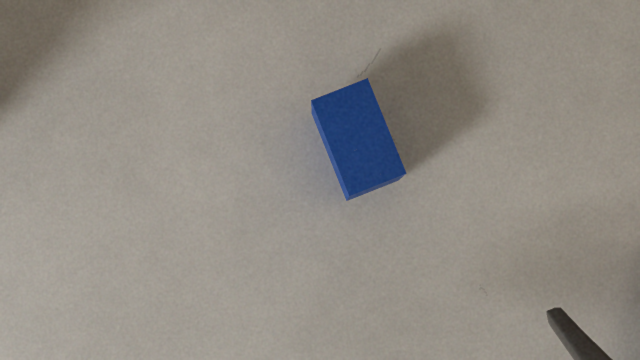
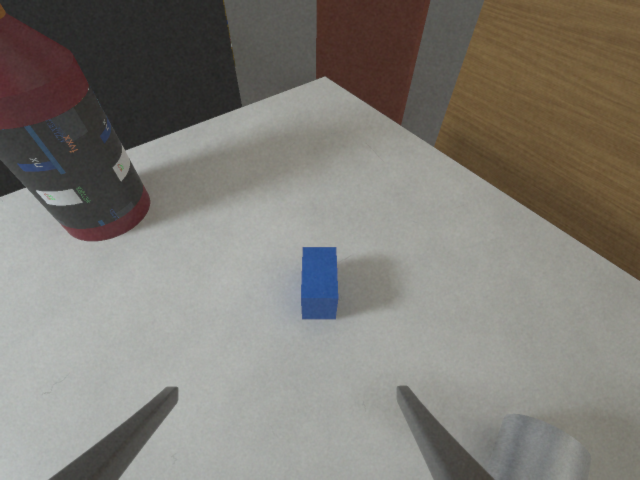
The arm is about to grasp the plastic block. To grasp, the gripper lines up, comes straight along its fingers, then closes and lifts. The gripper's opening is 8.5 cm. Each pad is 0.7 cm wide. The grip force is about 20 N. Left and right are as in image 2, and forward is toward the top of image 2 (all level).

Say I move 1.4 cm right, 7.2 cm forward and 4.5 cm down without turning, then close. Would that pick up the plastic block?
Yes
